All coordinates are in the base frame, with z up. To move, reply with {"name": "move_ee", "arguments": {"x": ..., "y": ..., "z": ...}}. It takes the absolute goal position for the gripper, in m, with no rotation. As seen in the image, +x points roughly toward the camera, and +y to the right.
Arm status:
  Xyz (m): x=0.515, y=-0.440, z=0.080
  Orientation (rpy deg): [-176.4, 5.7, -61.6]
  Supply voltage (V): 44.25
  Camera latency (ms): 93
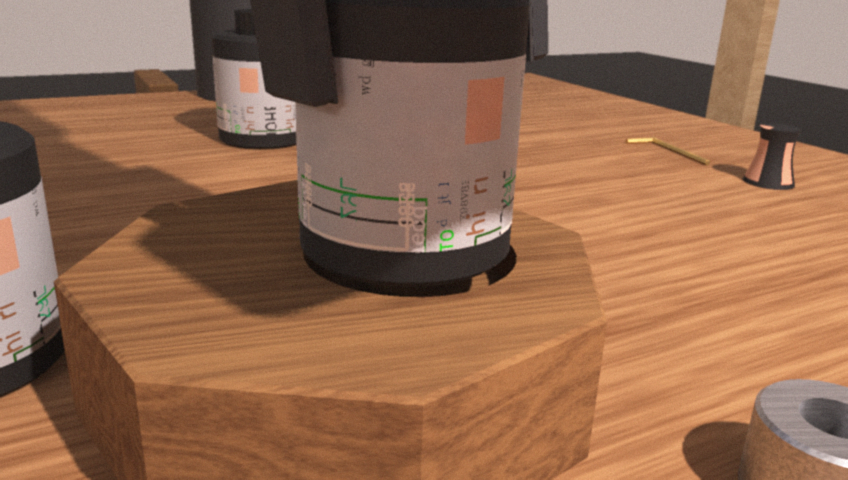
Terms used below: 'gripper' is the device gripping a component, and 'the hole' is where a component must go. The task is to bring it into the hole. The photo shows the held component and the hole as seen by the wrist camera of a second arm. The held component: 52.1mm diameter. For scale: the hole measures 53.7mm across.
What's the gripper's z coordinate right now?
0.080
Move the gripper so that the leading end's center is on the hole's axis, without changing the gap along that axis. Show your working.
Now at x=0.515, y=-0.440, z=0.080
Move by x=-0.001, y=0.001, z=0.000
x: 0.515 - 0.001 = 0.514
y: -0.440 + 0.001 = -0.439
z: 0.080 + 0.000 = 0.080
Final answer: {"name": "move_ee", "arguments": {"x": 0.514, "y": -0.439, "z": 0.080}}
